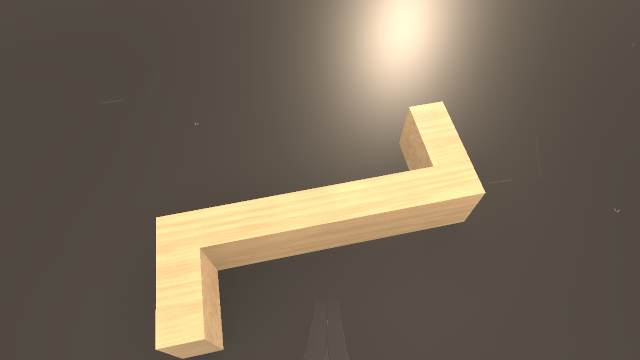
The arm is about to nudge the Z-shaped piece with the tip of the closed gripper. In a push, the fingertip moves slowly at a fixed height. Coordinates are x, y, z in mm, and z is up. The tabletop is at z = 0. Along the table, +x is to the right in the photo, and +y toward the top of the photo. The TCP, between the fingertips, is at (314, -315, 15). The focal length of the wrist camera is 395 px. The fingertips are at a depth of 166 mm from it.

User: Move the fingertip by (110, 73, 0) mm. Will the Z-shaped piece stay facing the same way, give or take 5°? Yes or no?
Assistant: Yes

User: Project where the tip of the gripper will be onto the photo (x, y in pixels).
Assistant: (541, 165)
